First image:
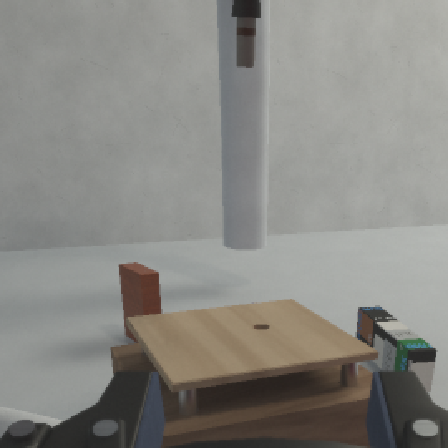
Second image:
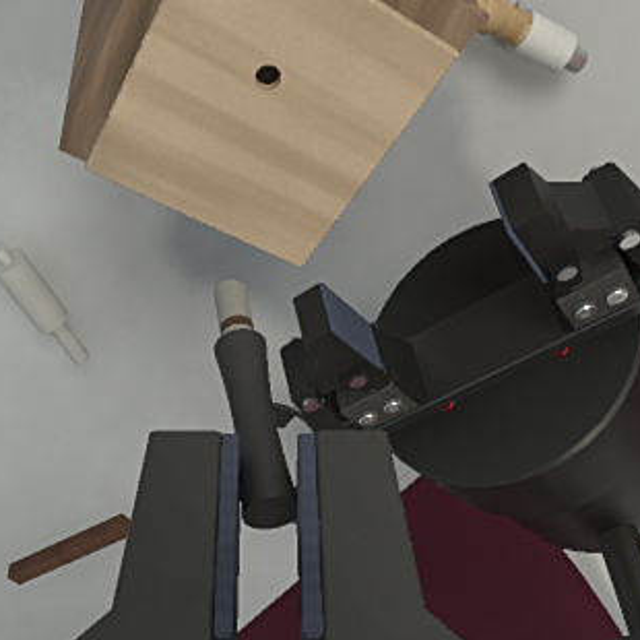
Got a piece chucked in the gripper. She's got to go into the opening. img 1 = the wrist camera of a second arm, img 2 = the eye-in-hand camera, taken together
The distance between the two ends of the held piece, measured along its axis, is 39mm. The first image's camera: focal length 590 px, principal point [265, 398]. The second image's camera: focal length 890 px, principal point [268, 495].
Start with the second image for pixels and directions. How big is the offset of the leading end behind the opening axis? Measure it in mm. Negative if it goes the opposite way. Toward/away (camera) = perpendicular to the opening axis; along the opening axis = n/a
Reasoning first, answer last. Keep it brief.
The second image: leading end at [229, 291], opening at [268, 77]
The first image: leading end at [245, 66], opening at [261, 326]
Let g be the gap along the axis, d the offset away from the second image's camera, and s the offset to the right in the second image
s ≈ -9.0 mm
In the second image it looks 27.5 mm out along the axis: 0.46 g + 0.89 d + 0.04 s = 27.5
In the first image it looks 68.5 mm out along the axis: 0.95 g - 0.27 d - 0.18 s = 68.5
Solving: g = 69.1 mm, d = -4.4 mm
Answer: -4.4

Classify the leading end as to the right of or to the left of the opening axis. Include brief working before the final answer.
Leading end at [229, 291], opening at [268, 77]
Gap along the axis ≈ 69.4 mm
Pushed straight in, it lands at [220, 58]
Its miss has a component of 45.7 px to the left
Scale that way ≈ 5.1 px/mm
Offset = 45.7 / 5.1 = 9.0 mm
Answer: Left

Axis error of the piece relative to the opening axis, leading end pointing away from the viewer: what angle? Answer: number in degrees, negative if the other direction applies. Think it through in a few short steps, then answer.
If it were straight, the piece would be seen about 39° from end-on
It's seen about 45° from end-on
Its rear end leans 45 - 39 = 6° away from the viewer, so its leading end points toward the viewer
Answer: -6

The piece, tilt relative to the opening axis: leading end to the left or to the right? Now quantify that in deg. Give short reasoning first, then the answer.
Leading end at [229, 291]
30 mm back along its center line: [261, 456]
If it were straight, that would be at [235, 446]
The difference has a component of 24.5 px to the right
At about 7.87 px/mm, that's 24.5 / 7.87 = 3.1 mm
Its rear end leans asin(3.1 / 30) = 6° that way, so its leading end points to the left
Answer: Left, 6 deg

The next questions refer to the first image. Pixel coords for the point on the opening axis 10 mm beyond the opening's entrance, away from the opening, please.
[261, 294]

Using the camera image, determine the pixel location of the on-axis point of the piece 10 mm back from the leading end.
[246, 22]

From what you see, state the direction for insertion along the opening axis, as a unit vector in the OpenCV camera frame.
[-0.01, 0.90, 0.43]

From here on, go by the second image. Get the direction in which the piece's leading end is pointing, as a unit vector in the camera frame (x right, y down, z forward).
[-0.16, -0.83, 0.53]

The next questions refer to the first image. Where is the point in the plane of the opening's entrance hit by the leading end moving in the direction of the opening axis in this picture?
[245, 317]
